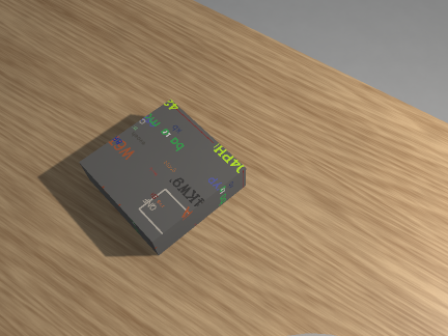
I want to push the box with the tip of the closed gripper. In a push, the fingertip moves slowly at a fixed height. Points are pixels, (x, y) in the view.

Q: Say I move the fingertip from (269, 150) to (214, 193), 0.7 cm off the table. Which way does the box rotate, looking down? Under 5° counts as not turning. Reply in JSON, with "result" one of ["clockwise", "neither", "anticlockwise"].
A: {"result": "clockwise"}
